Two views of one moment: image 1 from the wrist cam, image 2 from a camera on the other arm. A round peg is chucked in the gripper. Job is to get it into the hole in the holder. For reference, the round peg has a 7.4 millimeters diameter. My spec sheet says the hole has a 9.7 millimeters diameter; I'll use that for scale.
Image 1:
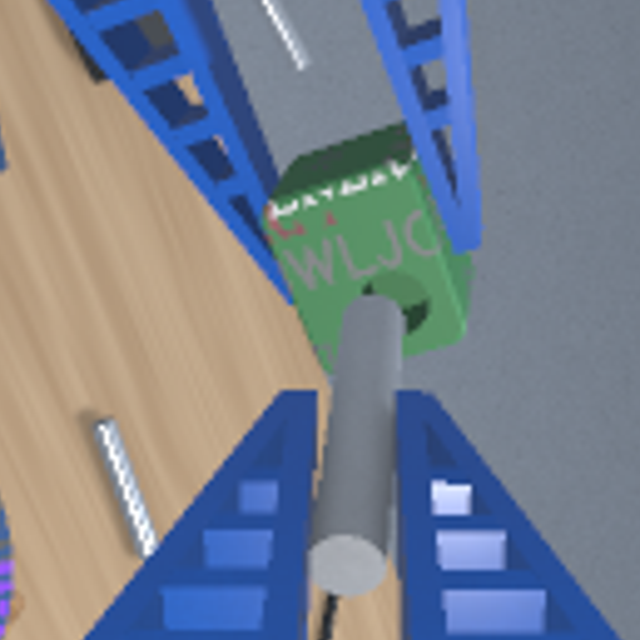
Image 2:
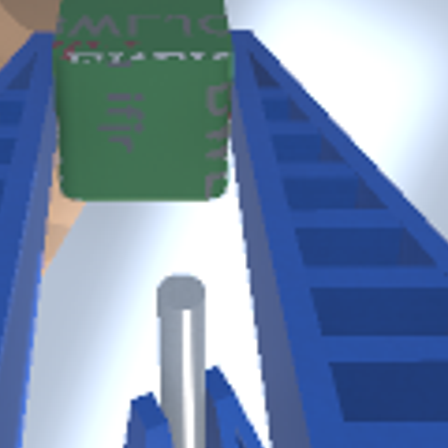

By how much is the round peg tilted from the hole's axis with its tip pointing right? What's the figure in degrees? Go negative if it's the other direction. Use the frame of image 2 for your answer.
-1

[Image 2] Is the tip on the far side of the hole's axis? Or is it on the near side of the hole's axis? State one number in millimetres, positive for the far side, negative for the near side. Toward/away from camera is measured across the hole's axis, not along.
-7.3

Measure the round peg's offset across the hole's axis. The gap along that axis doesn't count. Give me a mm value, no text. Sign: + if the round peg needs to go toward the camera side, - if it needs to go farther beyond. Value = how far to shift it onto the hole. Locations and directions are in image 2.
-7.3

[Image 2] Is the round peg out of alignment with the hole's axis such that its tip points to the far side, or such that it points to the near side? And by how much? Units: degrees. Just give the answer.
7° to the near side

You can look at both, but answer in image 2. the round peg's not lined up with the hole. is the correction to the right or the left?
to the left

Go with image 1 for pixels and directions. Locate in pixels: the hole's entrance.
(394, 304)

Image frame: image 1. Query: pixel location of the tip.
(373, 320)

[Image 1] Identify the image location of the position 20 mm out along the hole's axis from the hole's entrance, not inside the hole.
(376, 367)

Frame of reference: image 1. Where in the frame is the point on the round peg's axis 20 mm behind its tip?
(362, 416)

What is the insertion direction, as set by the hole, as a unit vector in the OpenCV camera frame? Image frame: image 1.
[0.13, -0.49, 0.86]

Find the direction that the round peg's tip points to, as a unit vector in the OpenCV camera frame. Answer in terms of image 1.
[0.06, -0.59, 0.81]

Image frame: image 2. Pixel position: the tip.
(181, 291)

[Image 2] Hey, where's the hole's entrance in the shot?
(161, 130)

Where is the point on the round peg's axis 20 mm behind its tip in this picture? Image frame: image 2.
(182, 378)

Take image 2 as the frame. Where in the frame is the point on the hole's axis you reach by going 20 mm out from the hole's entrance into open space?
(161, 241)

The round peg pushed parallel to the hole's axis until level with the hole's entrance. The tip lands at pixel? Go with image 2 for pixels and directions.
(183, 157)

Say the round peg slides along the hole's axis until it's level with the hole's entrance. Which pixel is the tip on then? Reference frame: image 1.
(395, 249)

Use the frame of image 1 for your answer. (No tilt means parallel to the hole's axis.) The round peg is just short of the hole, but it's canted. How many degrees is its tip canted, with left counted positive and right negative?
+6°
